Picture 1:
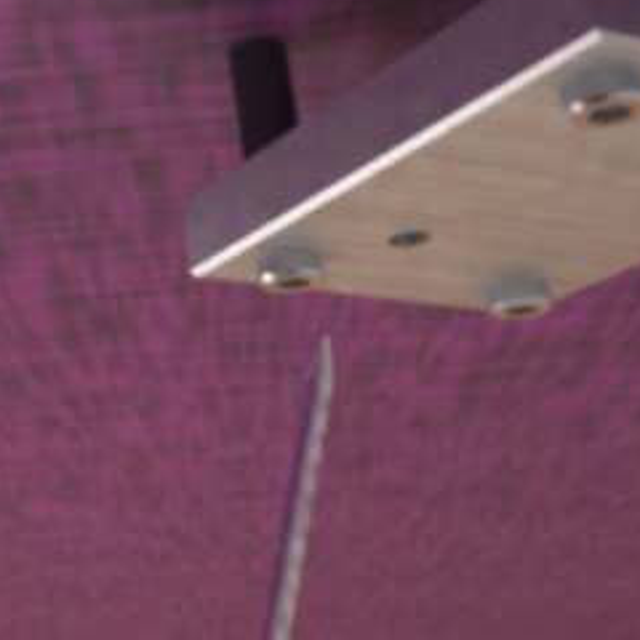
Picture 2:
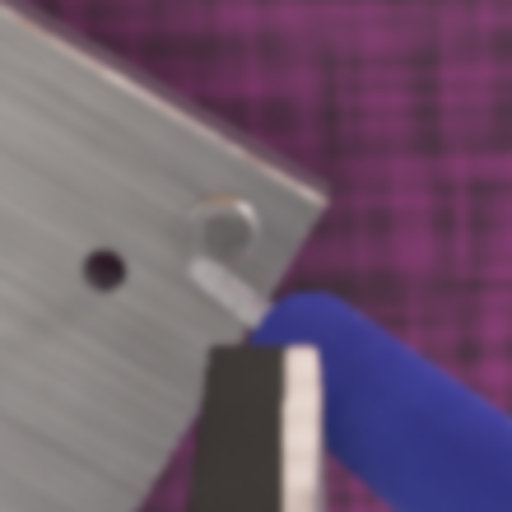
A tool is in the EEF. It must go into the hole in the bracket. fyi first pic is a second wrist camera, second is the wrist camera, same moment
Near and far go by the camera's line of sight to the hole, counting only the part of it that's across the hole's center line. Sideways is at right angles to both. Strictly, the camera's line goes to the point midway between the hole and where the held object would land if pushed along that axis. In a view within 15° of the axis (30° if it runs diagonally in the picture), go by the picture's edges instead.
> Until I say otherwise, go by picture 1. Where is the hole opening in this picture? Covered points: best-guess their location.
(409, 239)

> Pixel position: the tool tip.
(327, 335)

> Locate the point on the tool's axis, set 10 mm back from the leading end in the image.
(300, 487)

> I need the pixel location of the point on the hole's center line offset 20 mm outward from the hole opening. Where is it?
(477, 557)

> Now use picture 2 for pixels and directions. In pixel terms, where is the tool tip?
(191, 262)

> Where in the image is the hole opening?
(104, 270)

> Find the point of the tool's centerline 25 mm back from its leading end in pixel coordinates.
(300, 347)

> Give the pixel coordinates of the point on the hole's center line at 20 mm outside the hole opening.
(66, 351)

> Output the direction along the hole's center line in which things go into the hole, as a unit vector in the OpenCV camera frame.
[-0.02, -0.36, 0.93]

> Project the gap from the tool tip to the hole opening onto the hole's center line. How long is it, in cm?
0.6 cm

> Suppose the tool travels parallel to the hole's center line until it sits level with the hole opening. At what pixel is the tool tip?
(198, 242)

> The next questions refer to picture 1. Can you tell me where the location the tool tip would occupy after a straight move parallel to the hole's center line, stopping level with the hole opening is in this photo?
(314, 255)

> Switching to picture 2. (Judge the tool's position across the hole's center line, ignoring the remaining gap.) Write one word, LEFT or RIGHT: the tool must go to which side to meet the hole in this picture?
LEFT

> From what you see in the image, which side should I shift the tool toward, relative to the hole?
The left

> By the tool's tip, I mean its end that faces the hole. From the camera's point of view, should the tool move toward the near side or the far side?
Toward the far side.

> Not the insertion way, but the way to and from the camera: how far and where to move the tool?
5 mm farther from the camera

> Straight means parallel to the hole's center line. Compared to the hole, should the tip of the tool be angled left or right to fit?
Right.

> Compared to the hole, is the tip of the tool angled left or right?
Left.

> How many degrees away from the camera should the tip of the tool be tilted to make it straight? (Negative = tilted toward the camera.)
-10°

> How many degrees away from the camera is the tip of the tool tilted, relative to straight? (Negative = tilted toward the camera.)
10°

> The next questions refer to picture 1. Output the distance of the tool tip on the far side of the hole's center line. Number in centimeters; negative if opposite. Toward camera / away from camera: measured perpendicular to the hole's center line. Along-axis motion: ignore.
+0.1
